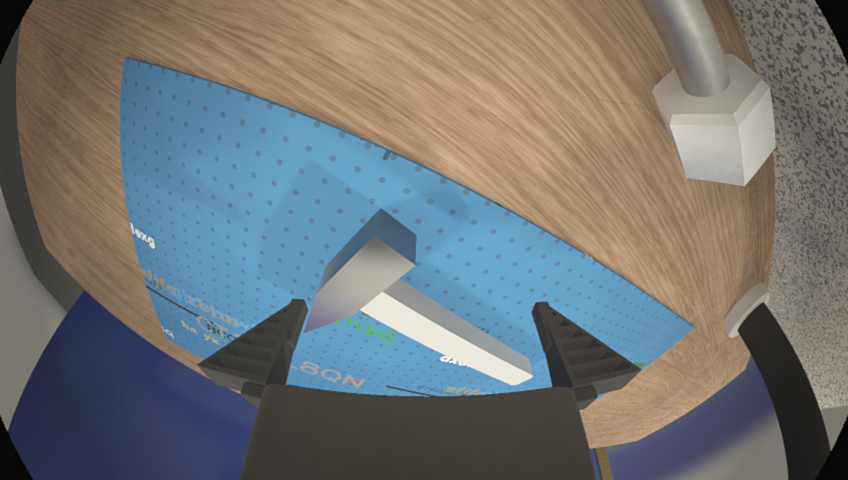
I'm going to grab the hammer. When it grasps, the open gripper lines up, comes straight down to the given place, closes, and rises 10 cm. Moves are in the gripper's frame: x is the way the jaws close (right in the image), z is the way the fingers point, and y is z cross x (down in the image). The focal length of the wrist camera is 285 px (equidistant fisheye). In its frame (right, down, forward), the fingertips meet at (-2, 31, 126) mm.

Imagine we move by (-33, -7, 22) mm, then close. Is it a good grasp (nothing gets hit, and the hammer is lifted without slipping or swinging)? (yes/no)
yes

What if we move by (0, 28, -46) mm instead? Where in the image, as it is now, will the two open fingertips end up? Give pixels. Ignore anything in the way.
(301, 416) and (536, 418)

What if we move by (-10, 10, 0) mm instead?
(294, 316) and (508, 321)

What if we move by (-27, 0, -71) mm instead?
(204, 432) and (501, 469)

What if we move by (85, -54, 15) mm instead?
(502, 185) and (681, 203)

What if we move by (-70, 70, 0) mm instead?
(248, 360) and (393, 377)

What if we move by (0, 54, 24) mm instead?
(338, 331) and (500, 333)
